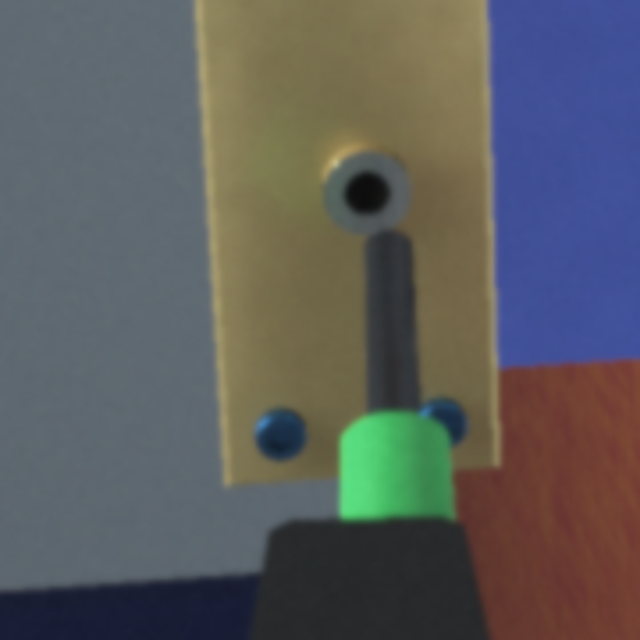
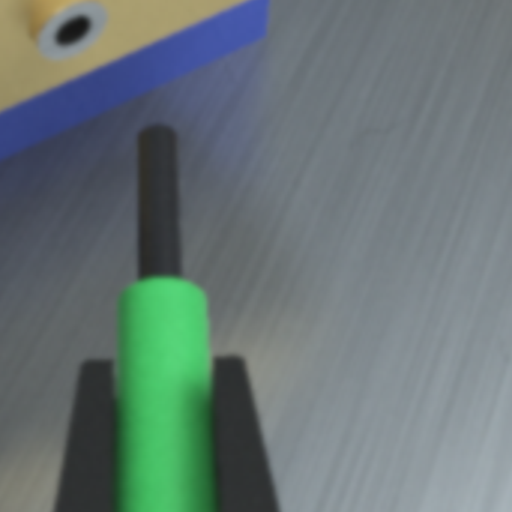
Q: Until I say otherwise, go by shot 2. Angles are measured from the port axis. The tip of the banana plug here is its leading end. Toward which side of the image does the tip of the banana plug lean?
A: Right
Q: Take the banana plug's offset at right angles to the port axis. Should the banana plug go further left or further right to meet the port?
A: left
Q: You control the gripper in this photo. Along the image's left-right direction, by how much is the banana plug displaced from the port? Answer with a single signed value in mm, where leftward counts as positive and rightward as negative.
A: -1.3 mm
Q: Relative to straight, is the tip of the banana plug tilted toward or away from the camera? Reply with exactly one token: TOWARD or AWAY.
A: AWAY
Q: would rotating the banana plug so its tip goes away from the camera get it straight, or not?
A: no
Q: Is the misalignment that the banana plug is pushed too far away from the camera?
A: Yes
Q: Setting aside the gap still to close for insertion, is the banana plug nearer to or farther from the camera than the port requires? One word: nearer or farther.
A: farther
